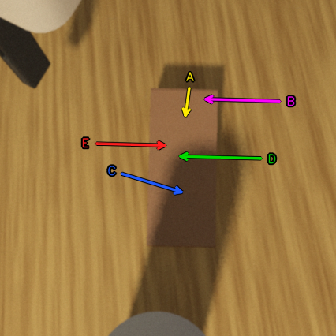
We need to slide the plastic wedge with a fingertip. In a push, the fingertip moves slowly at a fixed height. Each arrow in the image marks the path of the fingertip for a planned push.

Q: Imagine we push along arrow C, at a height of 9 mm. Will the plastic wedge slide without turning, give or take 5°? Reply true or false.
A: false

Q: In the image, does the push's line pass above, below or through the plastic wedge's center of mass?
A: Below it

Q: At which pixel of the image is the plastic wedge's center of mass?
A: [181, 151]

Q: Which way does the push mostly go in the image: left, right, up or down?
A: right

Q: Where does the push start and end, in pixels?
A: From [121, 173] to [181, 192]
